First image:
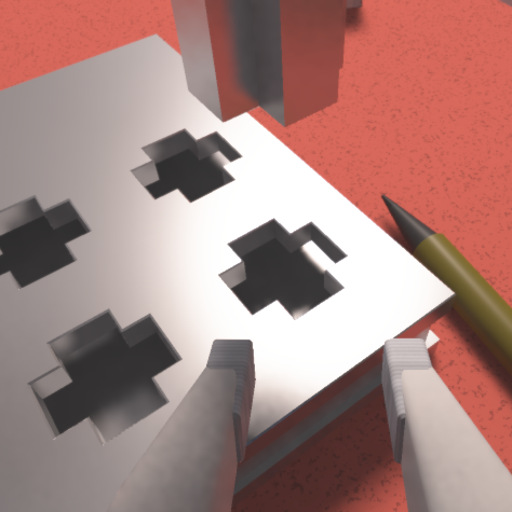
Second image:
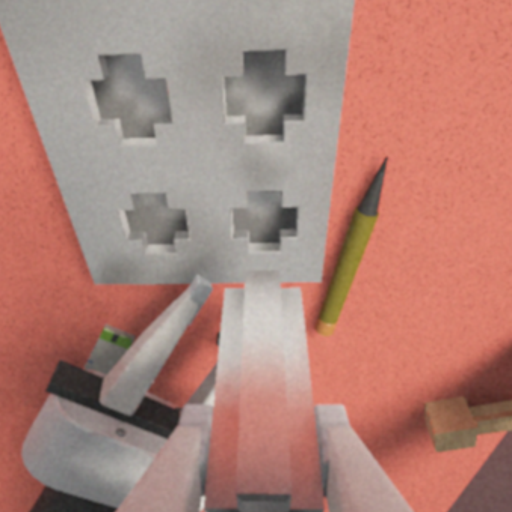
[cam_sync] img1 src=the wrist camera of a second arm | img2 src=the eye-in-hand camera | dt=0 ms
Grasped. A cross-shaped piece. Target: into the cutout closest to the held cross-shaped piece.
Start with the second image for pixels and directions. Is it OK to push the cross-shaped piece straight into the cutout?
Yes. It's lined up and straight, so push it straight in.
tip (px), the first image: [267, 84]
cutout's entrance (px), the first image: [283, 265]
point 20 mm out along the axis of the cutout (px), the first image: [280, 212]
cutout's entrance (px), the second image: [264, 223]
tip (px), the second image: [262, 298]
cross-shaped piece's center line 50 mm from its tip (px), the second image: [263, 413]
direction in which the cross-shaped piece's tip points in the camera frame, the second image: [0.02, -0.72, 0.70]
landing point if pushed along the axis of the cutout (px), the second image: [262, 223]
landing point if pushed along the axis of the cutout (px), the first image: [279, 266]
